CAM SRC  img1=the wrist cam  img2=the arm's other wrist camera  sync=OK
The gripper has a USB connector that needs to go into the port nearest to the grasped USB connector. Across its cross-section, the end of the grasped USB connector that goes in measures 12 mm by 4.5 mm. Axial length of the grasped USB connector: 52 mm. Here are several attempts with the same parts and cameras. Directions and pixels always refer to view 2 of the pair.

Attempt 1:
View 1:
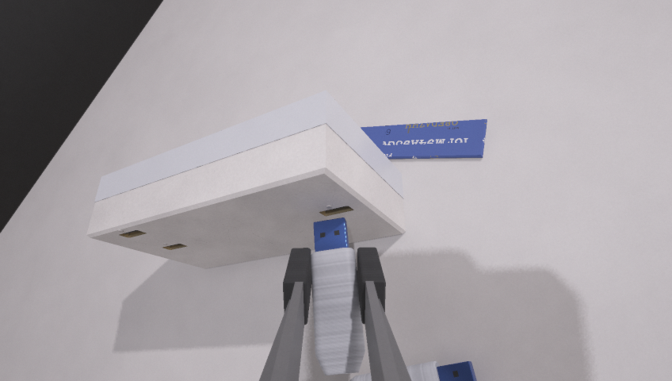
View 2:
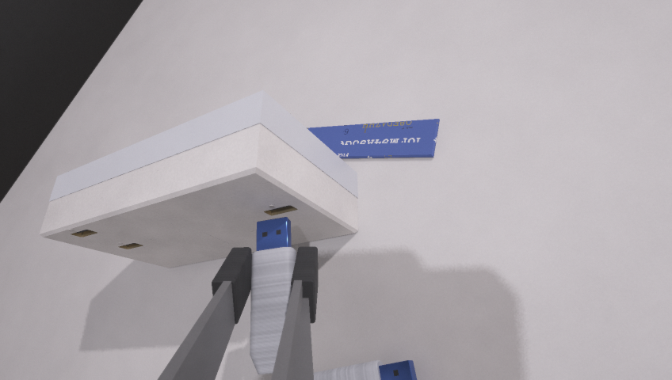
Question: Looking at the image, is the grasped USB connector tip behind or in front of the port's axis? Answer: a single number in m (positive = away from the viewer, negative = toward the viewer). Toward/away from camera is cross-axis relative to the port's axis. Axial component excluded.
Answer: 0.0008
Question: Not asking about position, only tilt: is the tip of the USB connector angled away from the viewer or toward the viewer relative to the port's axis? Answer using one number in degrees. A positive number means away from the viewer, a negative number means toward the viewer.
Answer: 3
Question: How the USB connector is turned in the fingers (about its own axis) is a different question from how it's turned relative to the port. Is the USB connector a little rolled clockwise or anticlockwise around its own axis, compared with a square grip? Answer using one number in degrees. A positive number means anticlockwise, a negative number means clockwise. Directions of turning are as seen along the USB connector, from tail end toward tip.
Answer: 13
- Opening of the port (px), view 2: (280, 210)
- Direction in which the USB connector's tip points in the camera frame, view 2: [-0.08, -0.89, 0.46]

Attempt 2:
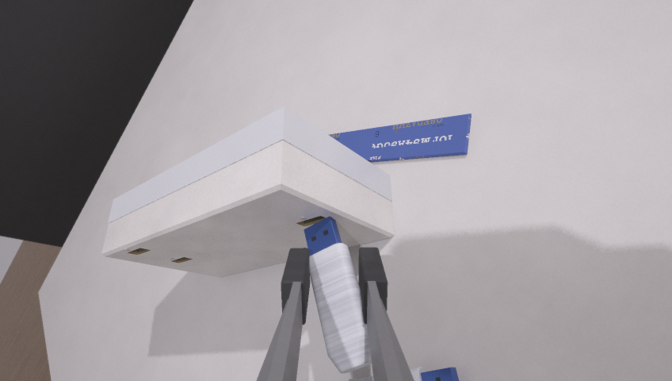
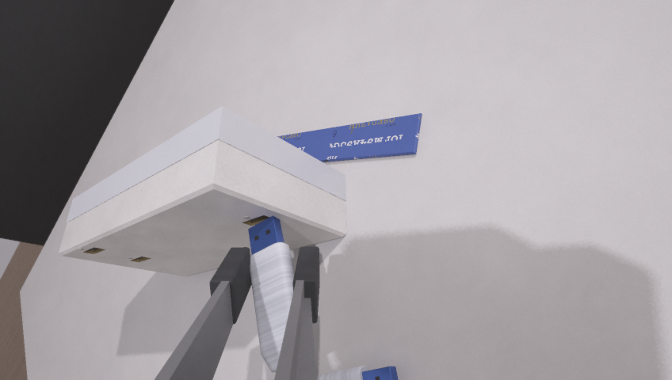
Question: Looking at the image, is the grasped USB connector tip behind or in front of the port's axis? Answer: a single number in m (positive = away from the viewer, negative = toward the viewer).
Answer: -0.0020
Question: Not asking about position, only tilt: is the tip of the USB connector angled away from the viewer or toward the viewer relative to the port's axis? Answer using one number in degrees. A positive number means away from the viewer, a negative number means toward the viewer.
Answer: 13
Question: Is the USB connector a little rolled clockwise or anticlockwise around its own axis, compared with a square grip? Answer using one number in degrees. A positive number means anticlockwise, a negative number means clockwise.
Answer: 29
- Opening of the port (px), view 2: (257, 220)
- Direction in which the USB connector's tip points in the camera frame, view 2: [-0.24, -0.80, 0.55]

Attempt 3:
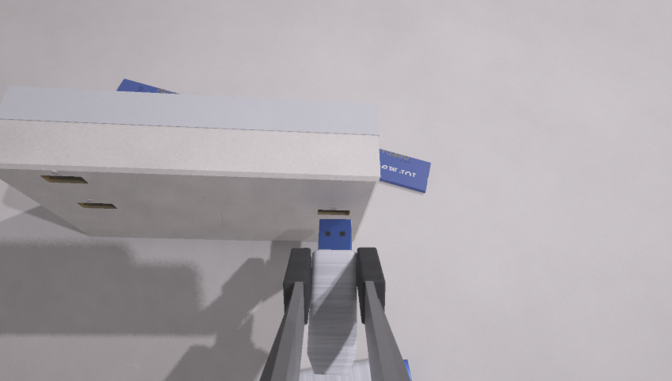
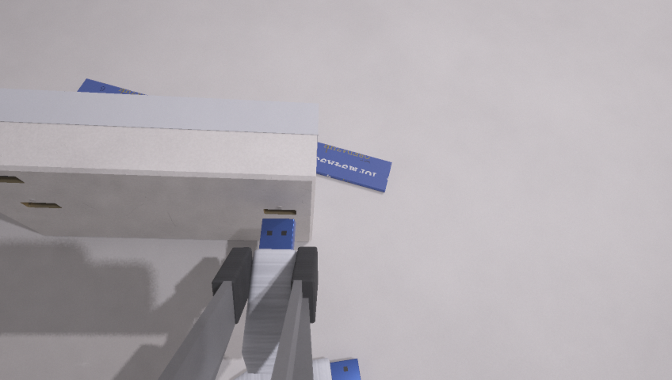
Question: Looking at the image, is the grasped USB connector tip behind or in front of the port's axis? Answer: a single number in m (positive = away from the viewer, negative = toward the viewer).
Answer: -0.0059
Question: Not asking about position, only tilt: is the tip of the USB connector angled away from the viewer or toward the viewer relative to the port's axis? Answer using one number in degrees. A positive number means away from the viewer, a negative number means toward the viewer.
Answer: 0
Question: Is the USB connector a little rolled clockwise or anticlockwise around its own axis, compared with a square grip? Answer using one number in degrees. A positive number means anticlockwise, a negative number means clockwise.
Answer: 3
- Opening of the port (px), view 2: (280, 212)
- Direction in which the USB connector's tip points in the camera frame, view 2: [0.03, -0.91, 0.42]

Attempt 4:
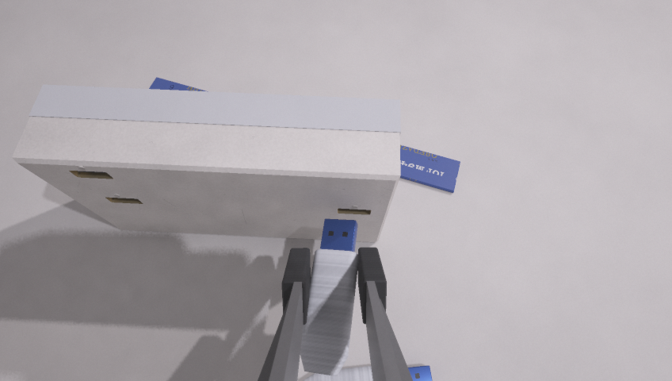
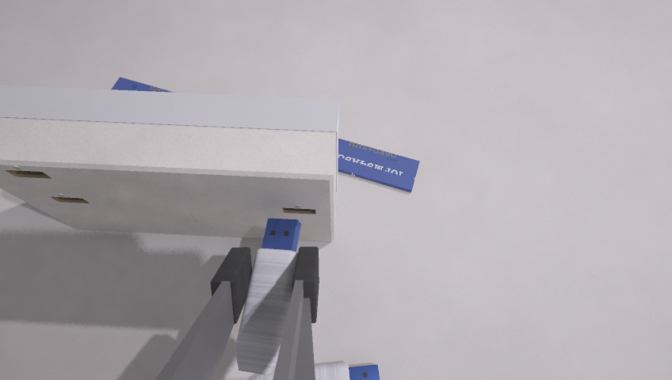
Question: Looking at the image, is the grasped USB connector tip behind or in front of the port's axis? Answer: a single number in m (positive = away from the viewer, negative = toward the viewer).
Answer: -0.0020
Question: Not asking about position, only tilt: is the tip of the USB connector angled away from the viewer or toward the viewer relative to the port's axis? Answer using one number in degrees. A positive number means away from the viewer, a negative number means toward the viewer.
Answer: -1
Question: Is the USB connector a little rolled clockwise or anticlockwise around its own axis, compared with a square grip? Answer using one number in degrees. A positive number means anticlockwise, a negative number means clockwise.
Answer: 13
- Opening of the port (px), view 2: (299, 211)
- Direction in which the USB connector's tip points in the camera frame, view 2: [0.13, -0.91, 0.40]

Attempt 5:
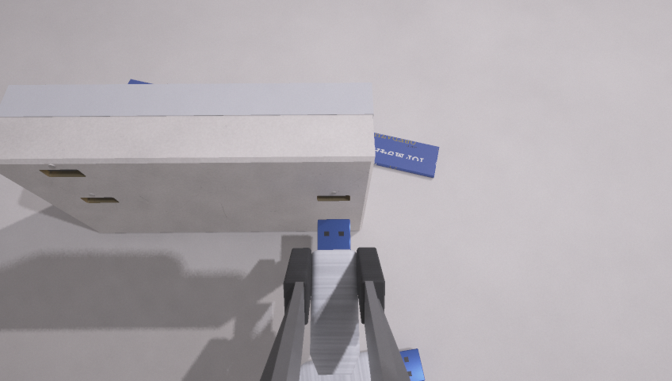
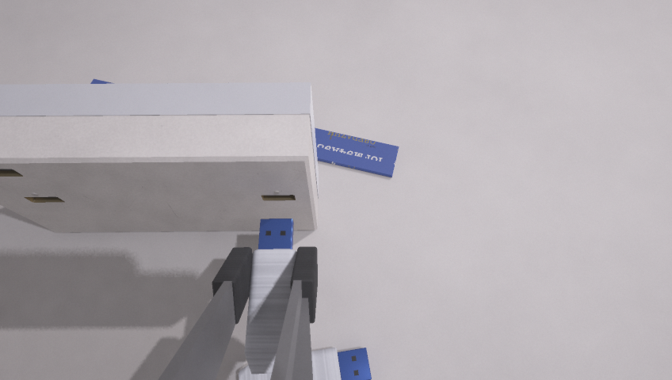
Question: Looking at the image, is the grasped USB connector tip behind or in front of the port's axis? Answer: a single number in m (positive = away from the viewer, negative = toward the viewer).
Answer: 0.0000
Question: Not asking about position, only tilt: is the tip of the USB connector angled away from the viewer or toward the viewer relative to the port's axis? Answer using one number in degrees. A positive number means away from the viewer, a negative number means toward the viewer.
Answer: 0
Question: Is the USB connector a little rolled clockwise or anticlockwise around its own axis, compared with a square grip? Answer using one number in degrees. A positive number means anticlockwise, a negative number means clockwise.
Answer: 0
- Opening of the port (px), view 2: (278, 197)
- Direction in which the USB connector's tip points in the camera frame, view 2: [-0.01, -0.91, 0.42]

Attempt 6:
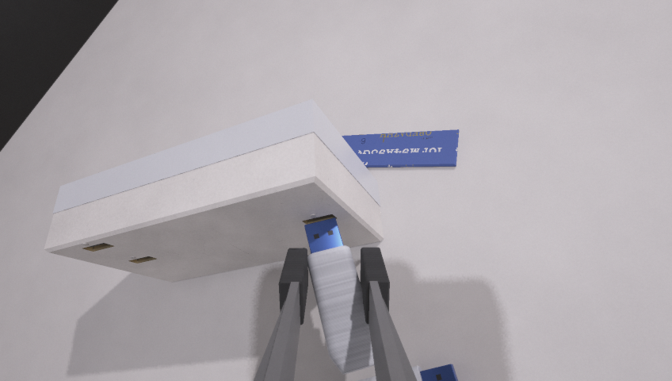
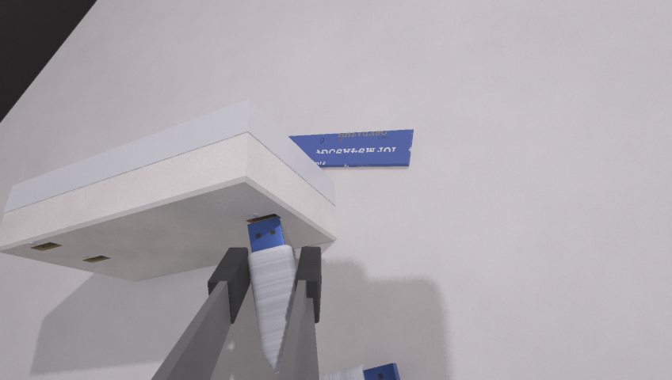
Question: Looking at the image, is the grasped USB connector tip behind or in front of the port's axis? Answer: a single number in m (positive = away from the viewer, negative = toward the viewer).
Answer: 0.0003
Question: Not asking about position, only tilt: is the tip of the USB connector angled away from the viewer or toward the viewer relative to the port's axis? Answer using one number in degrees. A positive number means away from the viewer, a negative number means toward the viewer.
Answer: 6
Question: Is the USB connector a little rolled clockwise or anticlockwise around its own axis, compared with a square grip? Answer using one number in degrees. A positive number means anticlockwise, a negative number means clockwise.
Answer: 1
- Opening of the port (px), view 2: (263, 219)
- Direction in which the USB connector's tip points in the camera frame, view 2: [-0.26, -0.84, 0.48]
